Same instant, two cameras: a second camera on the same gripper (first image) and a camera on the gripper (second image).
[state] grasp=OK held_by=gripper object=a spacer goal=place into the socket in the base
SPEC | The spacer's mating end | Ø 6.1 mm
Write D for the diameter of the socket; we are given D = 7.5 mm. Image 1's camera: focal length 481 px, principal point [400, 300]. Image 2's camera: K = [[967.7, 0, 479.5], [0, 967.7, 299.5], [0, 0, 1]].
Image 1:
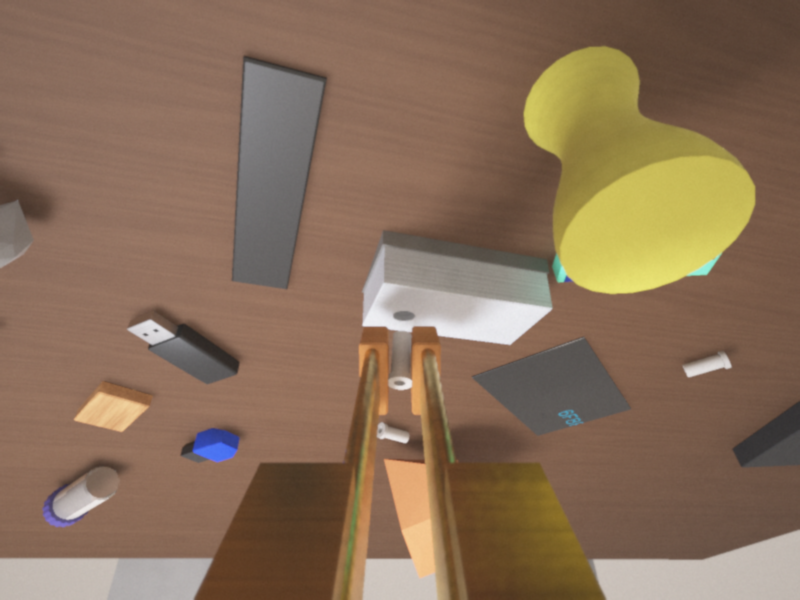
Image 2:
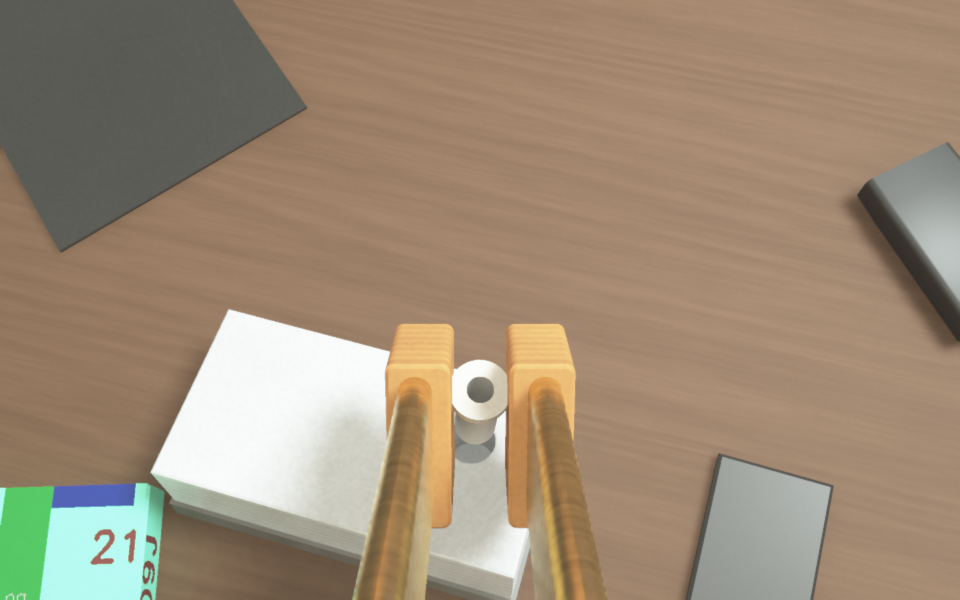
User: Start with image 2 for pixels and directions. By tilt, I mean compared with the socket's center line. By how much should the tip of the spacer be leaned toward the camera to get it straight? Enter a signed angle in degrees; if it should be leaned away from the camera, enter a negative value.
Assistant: 7.5°
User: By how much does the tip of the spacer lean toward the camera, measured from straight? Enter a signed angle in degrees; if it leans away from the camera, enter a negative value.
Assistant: -7.5°
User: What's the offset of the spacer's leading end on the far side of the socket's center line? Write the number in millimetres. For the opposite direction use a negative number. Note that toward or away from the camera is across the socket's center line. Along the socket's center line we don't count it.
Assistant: 0
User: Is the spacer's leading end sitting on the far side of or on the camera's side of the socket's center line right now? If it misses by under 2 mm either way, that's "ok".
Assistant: ok
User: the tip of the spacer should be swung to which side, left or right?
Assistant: right
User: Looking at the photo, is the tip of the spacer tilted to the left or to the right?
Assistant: To the left.
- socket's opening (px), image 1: [403, 316]
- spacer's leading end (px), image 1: [402, 335]
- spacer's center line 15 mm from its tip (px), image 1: [400, 375]
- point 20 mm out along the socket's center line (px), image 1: [404, 372]
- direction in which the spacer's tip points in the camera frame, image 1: [0.04, -0.80, 0.60]
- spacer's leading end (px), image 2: [475, 424]
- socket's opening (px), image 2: [471, 440]
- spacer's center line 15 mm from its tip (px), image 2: [479, 395]
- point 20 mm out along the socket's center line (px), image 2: [470, 386]
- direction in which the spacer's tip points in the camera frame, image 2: [-0.04, 0.38, 0.92]
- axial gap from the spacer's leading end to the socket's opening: 7 mm
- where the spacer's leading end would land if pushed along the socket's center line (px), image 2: [475, 442]
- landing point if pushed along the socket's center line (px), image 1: [402, 315]
